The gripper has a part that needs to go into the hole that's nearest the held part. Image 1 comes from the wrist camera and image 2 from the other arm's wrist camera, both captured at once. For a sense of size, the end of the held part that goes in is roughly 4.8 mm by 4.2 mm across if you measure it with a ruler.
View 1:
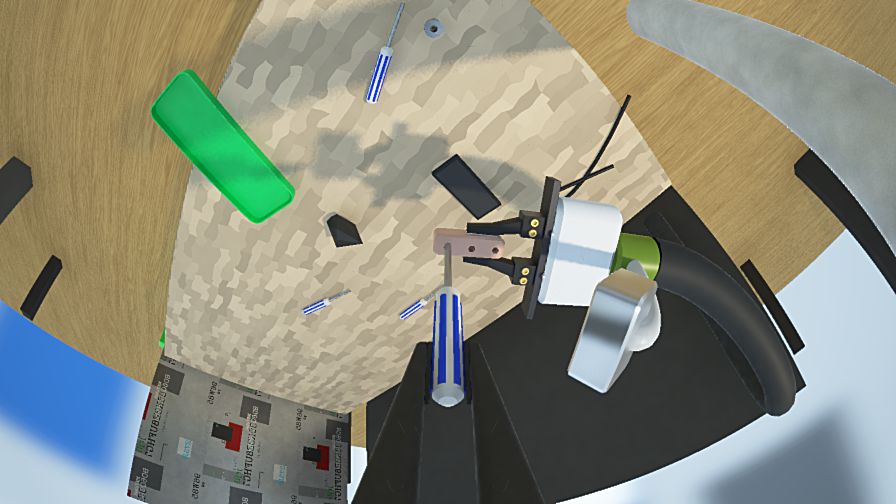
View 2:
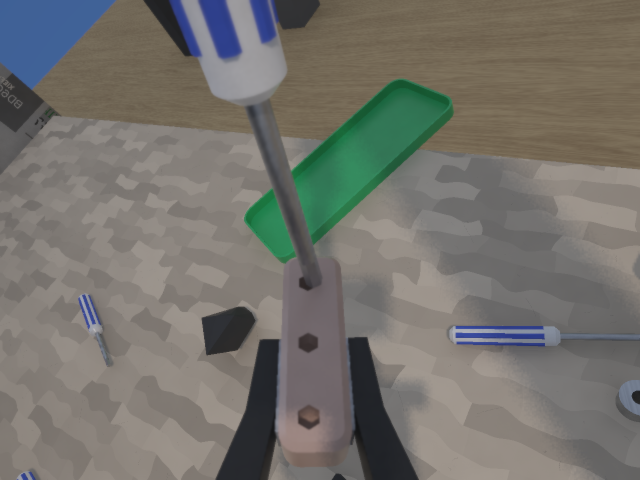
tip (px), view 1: (448, 245)
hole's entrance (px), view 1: (447, 247)
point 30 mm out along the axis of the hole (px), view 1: (451, 263)
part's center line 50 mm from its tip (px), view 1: (448, 286)
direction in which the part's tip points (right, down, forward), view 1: [0.00, -0.52, 0.86]
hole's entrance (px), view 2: (307, 282)
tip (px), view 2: (314, 281)
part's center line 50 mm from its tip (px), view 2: (262, 121)
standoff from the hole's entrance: 1 mm
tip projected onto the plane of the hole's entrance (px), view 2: (314, 282)
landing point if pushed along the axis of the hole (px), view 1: (447, 244)
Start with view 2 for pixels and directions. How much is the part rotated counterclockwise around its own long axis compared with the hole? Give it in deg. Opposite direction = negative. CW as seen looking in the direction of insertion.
-7.8
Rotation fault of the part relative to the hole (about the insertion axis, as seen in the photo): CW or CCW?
CW
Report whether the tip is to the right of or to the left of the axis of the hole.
right
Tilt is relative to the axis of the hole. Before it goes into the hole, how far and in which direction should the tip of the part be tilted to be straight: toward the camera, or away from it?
4.2° away from the camera
